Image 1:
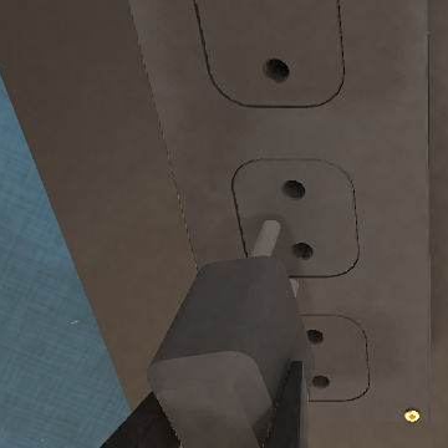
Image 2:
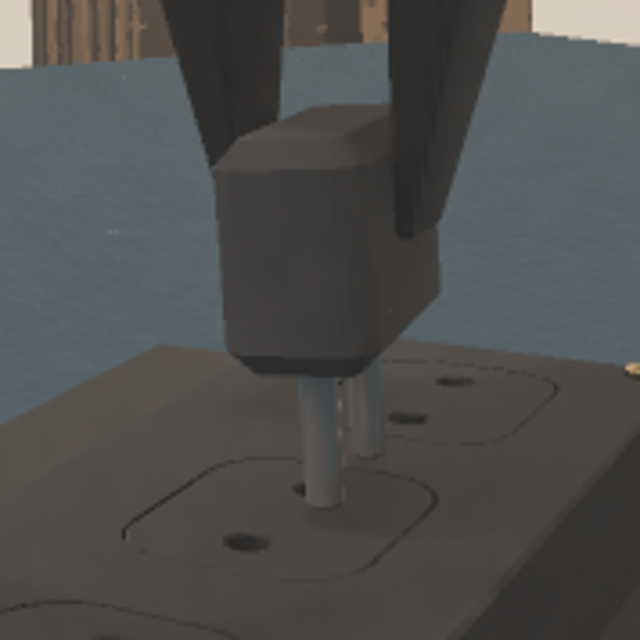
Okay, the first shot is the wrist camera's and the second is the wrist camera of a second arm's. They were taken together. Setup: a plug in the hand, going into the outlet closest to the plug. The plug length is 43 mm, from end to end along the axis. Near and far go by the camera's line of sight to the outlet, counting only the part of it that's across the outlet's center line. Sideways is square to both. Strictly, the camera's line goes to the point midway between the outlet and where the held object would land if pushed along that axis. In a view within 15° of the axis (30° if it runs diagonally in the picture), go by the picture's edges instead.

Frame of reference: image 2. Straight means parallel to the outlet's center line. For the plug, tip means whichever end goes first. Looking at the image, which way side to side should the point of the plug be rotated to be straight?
Left

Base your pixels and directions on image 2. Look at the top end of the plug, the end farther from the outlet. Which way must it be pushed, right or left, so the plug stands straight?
Right

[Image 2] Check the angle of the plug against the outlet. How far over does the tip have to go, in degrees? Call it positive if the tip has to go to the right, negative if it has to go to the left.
-4°

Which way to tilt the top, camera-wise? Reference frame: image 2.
Toward the camera.

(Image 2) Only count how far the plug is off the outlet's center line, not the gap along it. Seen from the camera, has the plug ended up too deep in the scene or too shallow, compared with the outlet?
Too deep

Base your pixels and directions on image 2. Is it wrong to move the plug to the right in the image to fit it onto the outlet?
Yes
